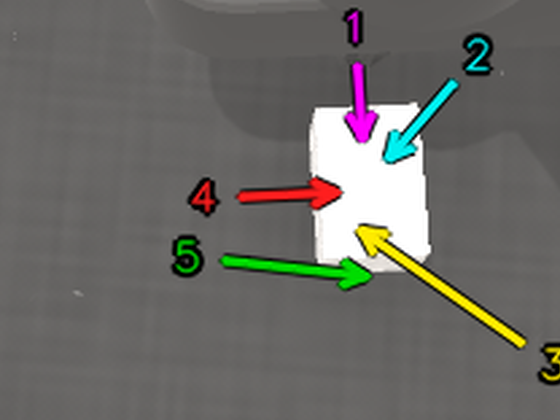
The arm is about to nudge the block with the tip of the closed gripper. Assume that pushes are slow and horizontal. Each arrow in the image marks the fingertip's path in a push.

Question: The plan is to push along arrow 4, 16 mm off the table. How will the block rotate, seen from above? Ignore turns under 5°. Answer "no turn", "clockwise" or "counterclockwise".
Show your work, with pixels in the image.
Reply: The push goes from (241, 196) to (336, 192).
In the image, it goes mostly right.
The center of mass is at (366, 190).
The push's line passes through the center of mass.
Pushing right, through the center of mass, slides it with almost no turn.
Answer: no turn
